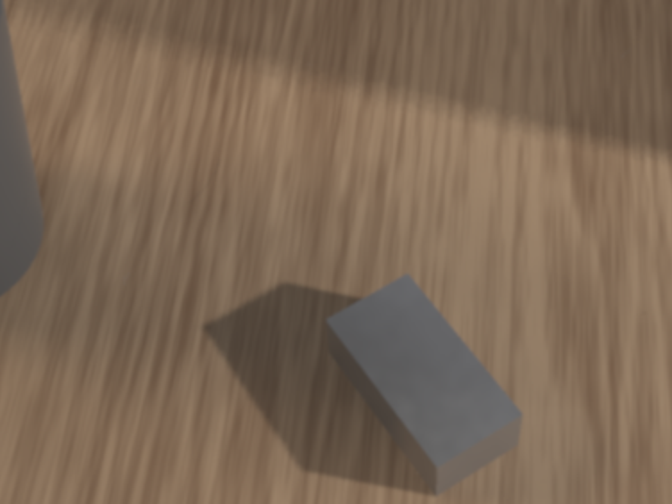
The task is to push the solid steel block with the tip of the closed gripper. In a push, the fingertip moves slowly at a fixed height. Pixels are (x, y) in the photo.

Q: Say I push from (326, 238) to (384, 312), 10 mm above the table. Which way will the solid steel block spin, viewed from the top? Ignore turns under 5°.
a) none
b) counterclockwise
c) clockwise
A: a
